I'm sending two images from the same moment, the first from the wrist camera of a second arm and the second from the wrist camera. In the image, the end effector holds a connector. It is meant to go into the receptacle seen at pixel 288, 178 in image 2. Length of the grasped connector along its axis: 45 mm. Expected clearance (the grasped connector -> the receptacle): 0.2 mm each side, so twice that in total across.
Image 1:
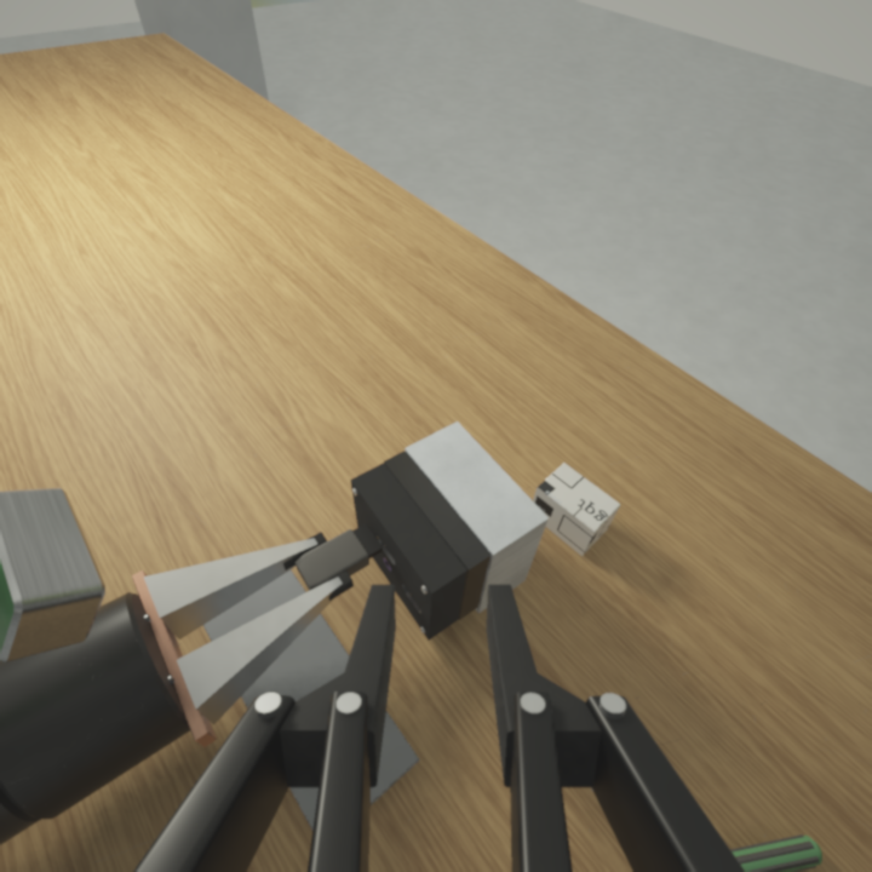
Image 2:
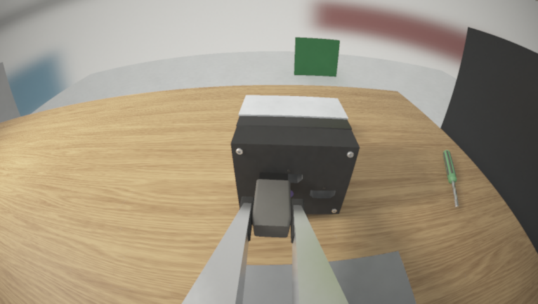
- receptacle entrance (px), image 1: (386, 551)
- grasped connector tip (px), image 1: (374, 538)
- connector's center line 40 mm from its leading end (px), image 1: (311, 574)
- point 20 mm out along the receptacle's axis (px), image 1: (355, 570)
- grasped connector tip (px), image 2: (273, 177)
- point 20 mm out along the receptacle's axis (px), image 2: (288, 200)
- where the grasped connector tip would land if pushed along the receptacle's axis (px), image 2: (273, 175)
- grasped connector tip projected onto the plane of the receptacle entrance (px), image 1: (377, 536)

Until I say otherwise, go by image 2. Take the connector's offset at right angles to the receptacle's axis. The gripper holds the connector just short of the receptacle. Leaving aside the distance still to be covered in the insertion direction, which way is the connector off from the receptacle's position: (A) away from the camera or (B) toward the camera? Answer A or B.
B

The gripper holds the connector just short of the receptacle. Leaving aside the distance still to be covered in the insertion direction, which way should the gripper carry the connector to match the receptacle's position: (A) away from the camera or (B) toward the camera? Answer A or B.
A

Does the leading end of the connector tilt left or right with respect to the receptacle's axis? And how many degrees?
left, 0.6°

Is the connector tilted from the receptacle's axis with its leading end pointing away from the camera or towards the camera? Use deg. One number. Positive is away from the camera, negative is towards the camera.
1.5

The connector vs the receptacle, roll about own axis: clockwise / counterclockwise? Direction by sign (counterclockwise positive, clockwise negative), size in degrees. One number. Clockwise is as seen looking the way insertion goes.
-1.3

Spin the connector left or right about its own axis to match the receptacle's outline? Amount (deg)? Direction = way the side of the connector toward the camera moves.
left, 1.3°
